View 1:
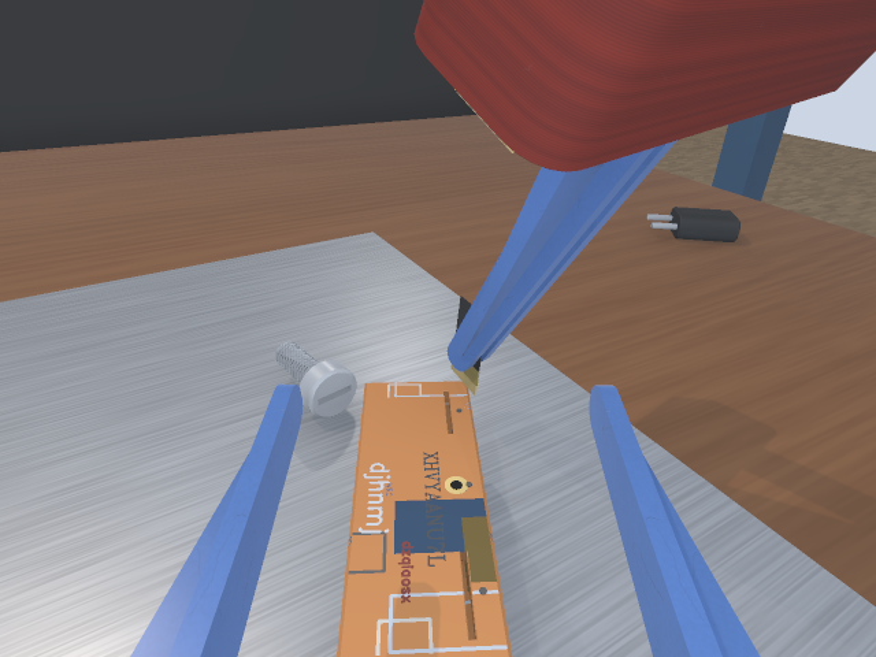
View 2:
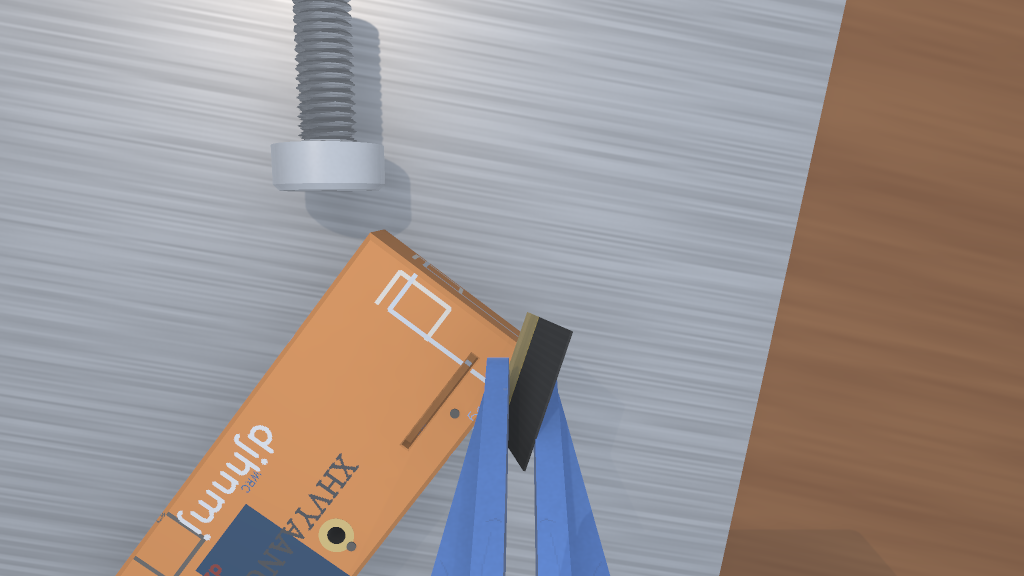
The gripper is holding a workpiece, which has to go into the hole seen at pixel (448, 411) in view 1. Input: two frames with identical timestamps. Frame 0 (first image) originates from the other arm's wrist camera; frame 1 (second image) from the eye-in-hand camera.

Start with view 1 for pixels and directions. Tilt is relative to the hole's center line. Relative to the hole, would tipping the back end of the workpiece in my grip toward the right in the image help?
No

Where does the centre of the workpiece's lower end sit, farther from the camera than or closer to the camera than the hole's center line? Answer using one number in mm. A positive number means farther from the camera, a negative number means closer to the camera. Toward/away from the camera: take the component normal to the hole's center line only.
16

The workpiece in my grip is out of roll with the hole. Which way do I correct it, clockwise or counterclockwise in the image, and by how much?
Clockwise, by 18°.

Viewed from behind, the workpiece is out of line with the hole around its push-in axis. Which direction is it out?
Counterclockwise

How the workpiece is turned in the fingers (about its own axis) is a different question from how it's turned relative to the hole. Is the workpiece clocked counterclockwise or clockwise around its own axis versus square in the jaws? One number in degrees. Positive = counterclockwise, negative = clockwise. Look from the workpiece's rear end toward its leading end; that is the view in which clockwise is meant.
-19

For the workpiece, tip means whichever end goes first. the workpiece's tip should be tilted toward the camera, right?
no

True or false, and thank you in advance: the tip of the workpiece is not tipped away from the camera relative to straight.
True

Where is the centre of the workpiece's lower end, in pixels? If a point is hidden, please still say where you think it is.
(462, 381)

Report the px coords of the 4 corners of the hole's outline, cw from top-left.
(444, 391), (448, 391), (453, 433), (448, 433)

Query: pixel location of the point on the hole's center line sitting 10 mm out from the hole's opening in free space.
(449, 389)

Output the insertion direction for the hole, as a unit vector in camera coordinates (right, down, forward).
[-0.01, 0.86, 0.51]

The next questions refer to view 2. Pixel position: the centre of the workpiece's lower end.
(510, 366)

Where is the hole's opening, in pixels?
(439, 402)

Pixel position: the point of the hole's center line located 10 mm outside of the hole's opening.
(435, 417)

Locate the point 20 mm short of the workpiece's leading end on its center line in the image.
(531, 386)

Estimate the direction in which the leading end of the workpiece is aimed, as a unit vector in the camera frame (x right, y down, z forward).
[-0.19, -0.06, 0.98]

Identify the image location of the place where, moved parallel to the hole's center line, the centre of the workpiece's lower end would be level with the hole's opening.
(509, 363)

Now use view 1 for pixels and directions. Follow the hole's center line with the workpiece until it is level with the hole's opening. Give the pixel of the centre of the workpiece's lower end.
(462, 386)
